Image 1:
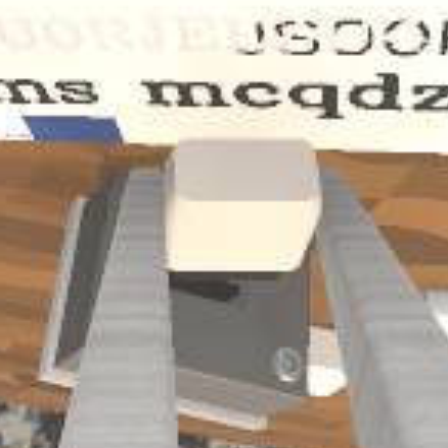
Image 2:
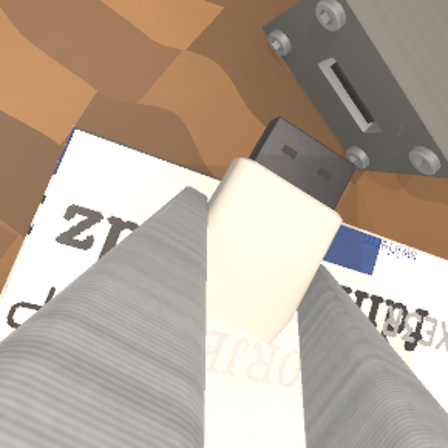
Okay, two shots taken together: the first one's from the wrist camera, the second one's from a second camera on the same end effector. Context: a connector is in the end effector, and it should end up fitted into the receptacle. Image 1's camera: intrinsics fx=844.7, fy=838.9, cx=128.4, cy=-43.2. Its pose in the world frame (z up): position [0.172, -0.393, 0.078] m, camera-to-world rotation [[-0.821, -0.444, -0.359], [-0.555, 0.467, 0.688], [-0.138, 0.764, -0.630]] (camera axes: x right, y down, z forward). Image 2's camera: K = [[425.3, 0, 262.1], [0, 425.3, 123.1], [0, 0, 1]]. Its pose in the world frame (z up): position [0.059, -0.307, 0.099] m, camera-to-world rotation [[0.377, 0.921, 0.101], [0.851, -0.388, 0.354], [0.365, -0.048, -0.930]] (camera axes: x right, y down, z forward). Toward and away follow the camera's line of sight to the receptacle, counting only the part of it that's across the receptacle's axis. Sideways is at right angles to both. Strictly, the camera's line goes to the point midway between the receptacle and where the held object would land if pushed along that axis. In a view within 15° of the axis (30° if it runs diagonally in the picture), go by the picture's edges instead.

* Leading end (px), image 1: [224, 261]
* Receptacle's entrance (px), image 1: [204, 279]
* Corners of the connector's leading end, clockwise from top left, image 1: [171, 243], [275, 243], [279, 280], [172, 280]
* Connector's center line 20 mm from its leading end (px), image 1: [234, 217]
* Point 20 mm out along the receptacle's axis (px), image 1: [249, 249]
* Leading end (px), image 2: [313, 142]
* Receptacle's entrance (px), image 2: [349, 97]
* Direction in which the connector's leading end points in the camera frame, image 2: [0.50, -0.84, 0.22]
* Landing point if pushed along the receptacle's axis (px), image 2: [356, 104]
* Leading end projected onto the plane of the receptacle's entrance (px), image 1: [195, 281]
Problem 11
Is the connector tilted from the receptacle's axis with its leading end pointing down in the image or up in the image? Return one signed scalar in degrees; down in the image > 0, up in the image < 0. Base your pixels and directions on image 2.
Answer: -19
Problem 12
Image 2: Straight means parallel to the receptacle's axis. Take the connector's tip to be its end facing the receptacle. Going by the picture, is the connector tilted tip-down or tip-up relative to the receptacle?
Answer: tip-up
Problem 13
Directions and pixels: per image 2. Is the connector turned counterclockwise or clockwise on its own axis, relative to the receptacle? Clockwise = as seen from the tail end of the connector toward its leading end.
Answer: Counterclockwise
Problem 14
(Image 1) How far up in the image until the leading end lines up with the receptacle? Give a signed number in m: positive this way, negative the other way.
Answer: +0.0007
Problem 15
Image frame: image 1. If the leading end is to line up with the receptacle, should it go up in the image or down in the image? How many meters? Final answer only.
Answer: 0.0007 m up
